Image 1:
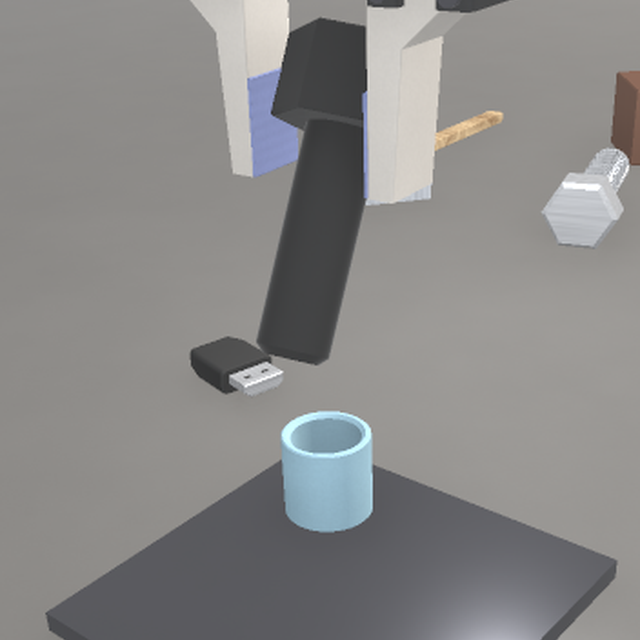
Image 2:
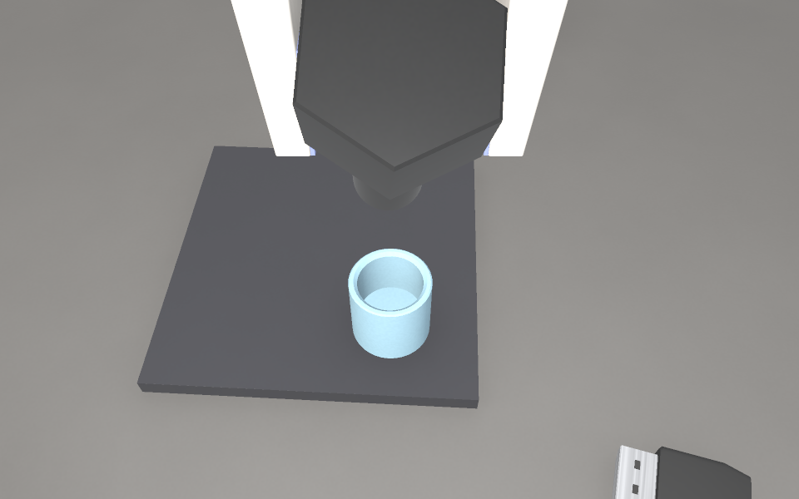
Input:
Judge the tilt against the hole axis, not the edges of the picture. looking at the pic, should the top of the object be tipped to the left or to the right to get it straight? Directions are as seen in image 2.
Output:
left
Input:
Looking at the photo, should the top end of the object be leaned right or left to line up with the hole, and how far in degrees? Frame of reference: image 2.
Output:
Left, 2°
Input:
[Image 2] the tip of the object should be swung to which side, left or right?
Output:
right
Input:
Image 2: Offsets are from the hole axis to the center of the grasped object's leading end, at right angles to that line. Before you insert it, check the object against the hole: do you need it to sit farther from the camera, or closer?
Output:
Closer
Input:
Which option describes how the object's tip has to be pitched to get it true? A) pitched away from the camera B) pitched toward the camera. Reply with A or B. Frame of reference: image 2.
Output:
B
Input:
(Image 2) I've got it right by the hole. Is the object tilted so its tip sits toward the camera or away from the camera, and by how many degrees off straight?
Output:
Tip away from the camera, 30°
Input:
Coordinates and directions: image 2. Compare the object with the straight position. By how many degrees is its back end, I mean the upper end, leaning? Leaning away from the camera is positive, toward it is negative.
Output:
-30°
